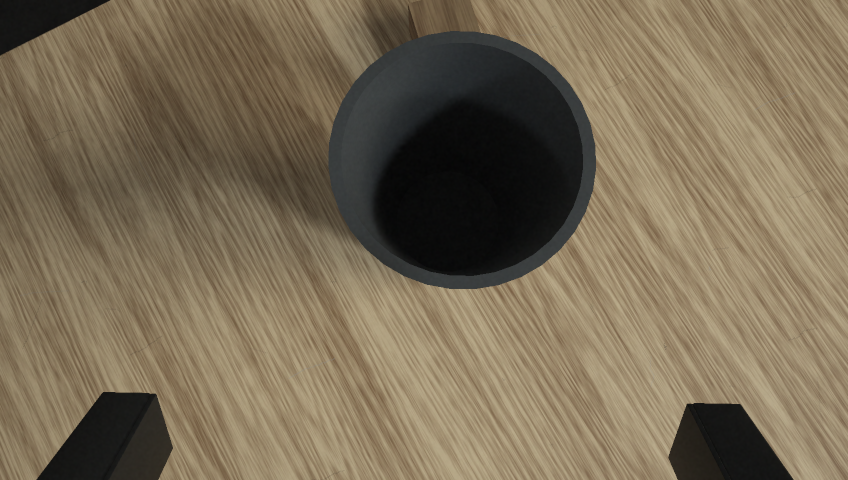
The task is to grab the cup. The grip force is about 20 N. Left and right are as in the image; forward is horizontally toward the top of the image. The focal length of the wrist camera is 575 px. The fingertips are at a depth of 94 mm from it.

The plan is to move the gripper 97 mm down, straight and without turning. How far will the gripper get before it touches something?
All the way
